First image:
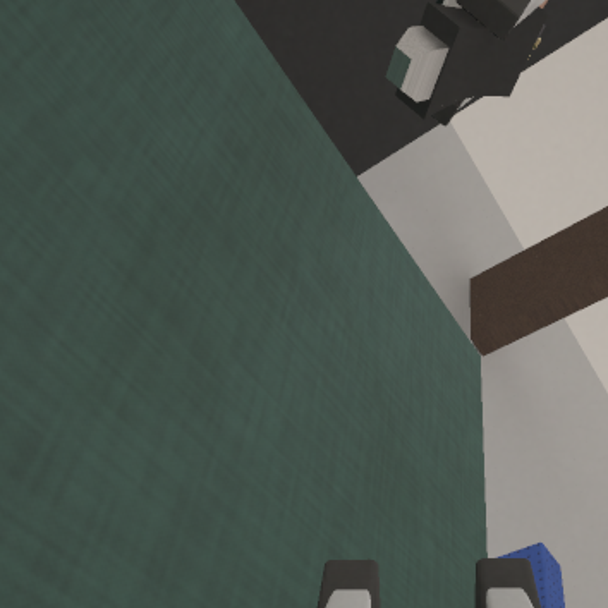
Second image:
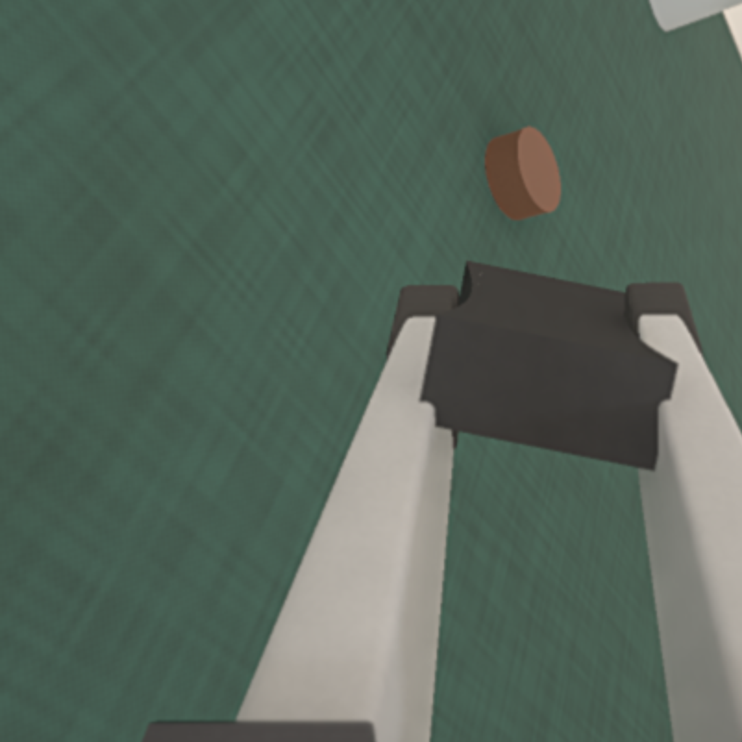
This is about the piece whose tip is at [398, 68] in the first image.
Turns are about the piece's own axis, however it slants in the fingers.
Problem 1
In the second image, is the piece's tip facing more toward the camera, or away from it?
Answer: away
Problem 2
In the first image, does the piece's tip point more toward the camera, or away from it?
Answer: toward
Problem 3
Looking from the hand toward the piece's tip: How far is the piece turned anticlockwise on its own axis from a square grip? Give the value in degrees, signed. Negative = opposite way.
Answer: -12
